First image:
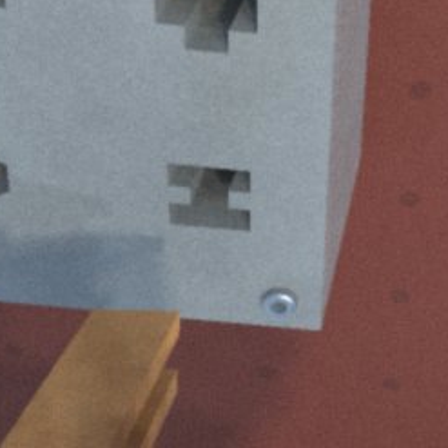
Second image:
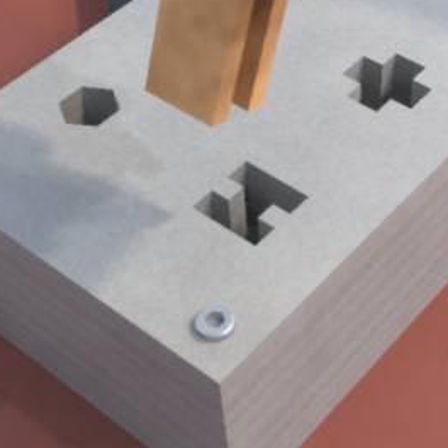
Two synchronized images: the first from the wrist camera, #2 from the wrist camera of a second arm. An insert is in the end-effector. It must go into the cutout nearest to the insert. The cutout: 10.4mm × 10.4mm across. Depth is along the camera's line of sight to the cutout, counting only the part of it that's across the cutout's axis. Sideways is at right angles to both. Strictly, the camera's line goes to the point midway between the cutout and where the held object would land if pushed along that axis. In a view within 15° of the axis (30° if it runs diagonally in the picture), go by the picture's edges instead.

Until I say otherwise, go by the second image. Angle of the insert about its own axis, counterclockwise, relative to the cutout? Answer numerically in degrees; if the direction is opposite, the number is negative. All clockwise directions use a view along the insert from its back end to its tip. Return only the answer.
+3

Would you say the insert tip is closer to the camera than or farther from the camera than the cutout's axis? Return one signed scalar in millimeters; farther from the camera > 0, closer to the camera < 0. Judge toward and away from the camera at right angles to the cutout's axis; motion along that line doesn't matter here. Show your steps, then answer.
The second image: tip at (204, 98), cutout at (250, 202)
The first image: tip at (134, 351), cutout at (209, 198)
Let g be the gap along the axis, d the offset away from the second image's camera, and s the offset to the right in the second image
s ≈ -4.3 mm
In the second image it looks 11.9 mm out along the axis: 0.68 g + 0.73 d + 0.02 s = 11.9
In the first image it looks 16.7 mm out along the axis: 0.76 g - 0.31 d - 0.58 s = 16.7
Solving: g = 18.4 mm, d = -0.7 mm
Answer: -0.7

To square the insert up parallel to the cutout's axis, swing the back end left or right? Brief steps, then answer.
Tip at (204, 98)
10 mm back along its center line: (221, 14)
If it were straight, that would be at (196, 25)
The difference has a component of 26.3 px right
At about 9.53 px/mm, that's 26.3 / 9.53 = 2.8 mm
Its back end leans asin(2.8 / 10) = 16° that way, so its tip points left
Answer: left

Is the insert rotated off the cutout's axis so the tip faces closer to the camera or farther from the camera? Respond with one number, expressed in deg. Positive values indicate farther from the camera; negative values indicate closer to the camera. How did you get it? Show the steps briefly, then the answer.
If it were straight, the insert would be seen about 49° from end-on
It's seen about 64° from end-on
Its back end leans 64 - 49 = 15° farther from the camera, so its tip points closer to the camera
Answer: -15
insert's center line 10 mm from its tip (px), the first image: (99, 414)
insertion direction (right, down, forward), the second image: [0.01, 0.65, 0.76]
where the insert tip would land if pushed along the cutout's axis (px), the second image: (217, 210)
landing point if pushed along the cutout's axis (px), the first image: (191, 217)

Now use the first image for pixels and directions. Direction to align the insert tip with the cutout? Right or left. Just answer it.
right
